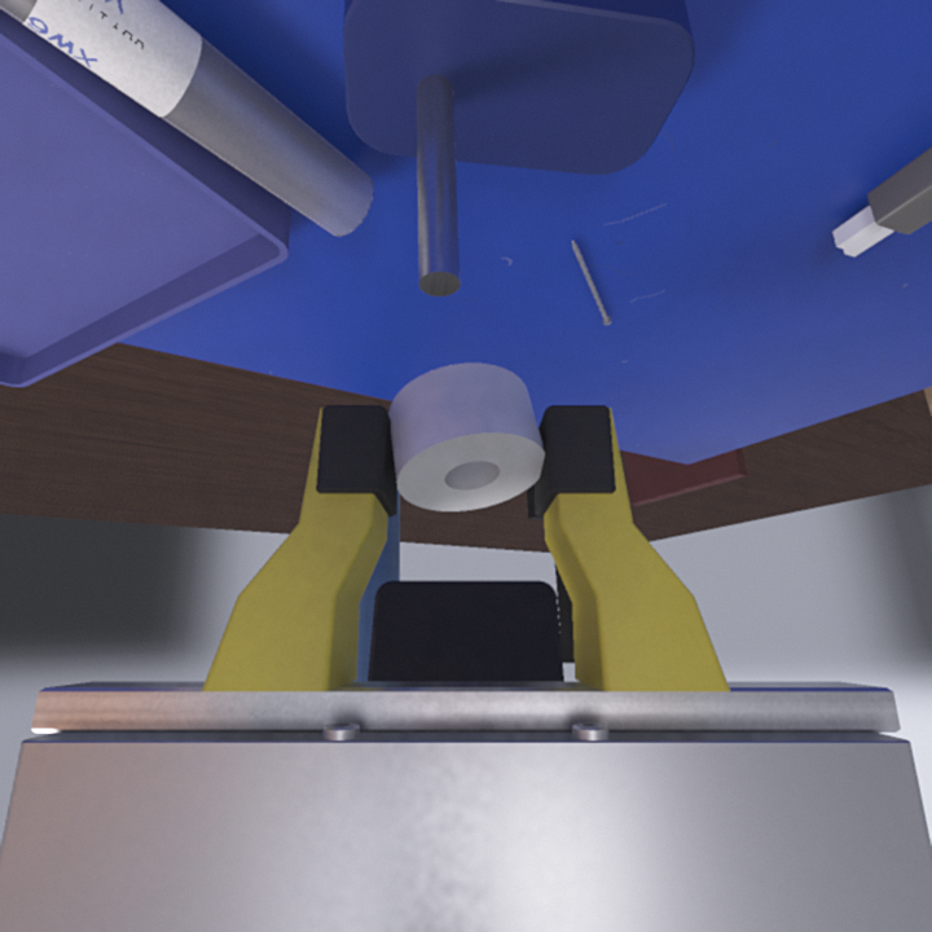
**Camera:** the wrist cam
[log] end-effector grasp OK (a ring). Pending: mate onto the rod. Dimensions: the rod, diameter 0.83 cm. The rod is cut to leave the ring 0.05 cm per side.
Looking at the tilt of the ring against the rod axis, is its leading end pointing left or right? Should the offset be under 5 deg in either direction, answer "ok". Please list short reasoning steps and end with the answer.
Leading end at x=459, y=409
10 mm back along its center line: x=468, y=456
If it were straight, that would be at x=461, y=463
The difference has a component of 7.5 px right
At about 5.89 px/mm, that's 7.5 / 5.89 = 1.3 mm
Its back end leans asin(1.3 / 10) = 7° that way, so its leading end points left
Answer: Left
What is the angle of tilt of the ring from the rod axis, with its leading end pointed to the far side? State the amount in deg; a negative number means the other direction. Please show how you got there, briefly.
If it were straight, the ring would be seen about 67° from end-on
It's seen about 54° from end-on
Its back end leans 67 - 54 = 13° to the near side, so its leading end points to the far side
Answer: 13
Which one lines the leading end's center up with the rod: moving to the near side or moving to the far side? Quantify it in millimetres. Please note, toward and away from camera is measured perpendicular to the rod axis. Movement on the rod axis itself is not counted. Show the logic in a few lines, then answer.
Leading end at x=459, y=409, rod at x=439, y=284
Gap along the axis ≈ 28.5 mm
Pushed straight on, it lands at x=454, y=271
Its miss has a component of 12.2 px to the near side
Scale that way ≈ 3.16 px/mm
Offset = 12.2 / 3.16 = 3.9 mm
Answer: Far side, 3.9 mm
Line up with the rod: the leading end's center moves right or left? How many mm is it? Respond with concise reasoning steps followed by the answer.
Leading end at x=459, y=409, rod at x=439, y=284
Gap along the axis ≈ 28.5 mm
Pushed straight on, it lands at x=454, y=271
Its miss has a component of 15.3 px right
Scale that way ≈ 5.13 px/mm
Offset = 15.3 / 5.13 = 3.0 mm
Answer: Left, 3.0 mm
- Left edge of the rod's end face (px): x=418, y=284
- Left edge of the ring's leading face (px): x=389, y=418
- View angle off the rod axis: 55 deg
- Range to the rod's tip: 11.8 cm
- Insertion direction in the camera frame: [-0.03, -0.95, 0.30]
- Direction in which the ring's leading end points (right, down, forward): [-0.16, -0.85, 0.50]
